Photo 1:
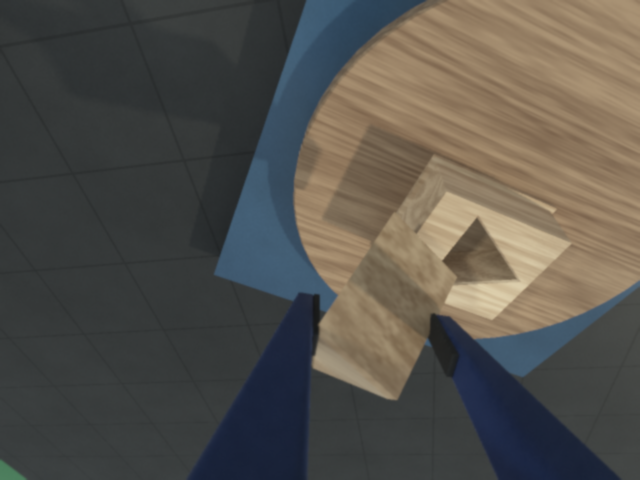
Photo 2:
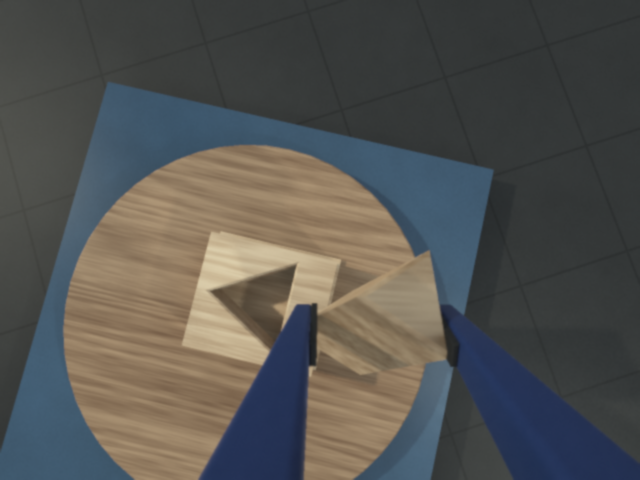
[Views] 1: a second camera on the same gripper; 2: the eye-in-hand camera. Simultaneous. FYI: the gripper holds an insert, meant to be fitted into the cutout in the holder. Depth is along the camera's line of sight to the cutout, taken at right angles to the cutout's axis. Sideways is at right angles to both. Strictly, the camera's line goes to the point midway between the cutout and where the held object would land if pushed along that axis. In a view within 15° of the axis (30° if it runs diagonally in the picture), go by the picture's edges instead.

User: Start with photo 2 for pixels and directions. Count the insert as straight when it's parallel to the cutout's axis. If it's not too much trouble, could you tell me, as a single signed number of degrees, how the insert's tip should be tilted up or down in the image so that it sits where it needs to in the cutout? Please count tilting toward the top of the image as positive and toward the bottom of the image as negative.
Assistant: +17°
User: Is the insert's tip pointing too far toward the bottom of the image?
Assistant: Yes
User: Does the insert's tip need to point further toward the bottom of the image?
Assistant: No
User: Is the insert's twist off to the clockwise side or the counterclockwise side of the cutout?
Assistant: counterclockwise
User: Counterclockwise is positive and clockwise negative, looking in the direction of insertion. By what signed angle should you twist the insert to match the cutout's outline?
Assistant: -13°
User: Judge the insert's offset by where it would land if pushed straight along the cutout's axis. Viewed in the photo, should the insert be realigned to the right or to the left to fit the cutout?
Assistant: Left
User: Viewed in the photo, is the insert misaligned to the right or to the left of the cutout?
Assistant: Right
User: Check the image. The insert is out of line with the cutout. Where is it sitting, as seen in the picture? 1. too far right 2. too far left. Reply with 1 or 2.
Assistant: 1
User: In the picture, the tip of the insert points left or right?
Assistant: left
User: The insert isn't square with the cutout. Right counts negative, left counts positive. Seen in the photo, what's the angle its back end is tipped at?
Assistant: -25°
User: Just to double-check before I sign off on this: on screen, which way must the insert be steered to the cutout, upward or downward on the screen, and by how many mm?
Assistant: Upward, 10 mm
